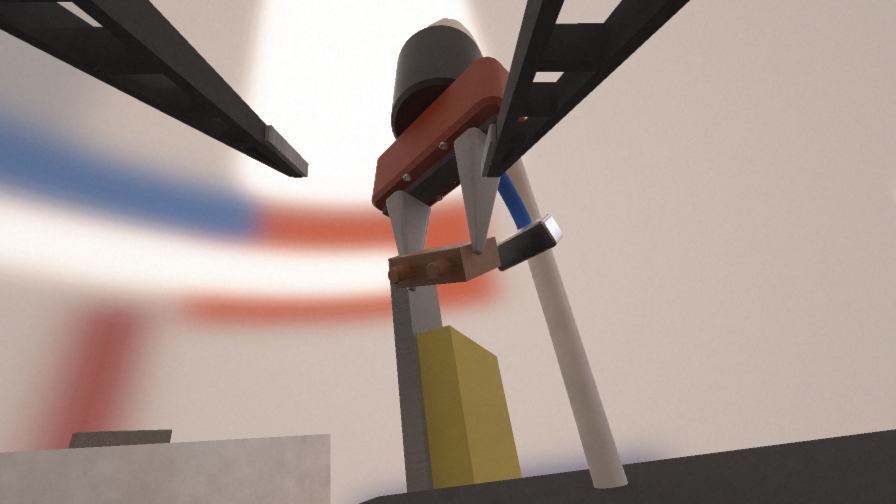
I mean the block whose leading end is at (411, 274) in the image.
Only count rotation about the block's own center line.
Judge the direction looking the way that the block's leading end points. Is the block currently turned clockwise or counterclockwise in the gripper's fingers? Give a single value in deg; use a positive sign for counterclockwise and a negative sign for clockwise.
18

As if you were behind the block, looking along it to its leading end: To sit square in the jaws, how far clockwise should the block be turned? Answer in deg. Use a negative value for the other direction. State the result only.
18
